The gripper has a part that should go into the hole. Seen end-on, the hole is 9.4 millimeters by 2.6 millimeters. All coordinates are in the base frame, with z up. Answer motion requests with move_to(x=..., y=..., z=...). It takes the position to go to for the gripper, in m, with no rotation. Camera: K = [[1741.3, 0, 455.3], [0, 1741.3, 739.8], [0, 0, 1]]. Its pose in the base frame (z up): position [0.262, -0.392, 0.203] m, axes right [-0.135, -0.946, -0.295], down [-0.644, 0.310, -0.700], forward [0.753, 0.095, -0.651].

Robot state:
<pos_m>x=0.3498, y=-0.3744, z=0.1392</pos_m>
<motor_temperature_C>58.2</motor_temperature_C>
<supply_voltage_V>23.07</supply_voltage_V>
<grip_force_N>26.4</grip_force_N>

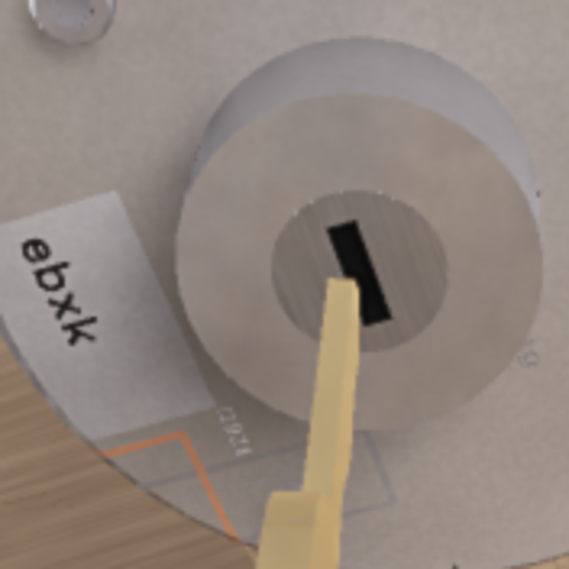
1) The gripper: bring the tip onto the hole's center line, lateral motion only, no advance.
move_to(x=0.3498, y=-0.3741, z=0.1365)
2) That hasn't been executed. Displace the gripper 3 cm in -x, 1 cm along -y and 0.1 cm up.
move_to(x=0.3198, y=-0.3844, z=0.1402)
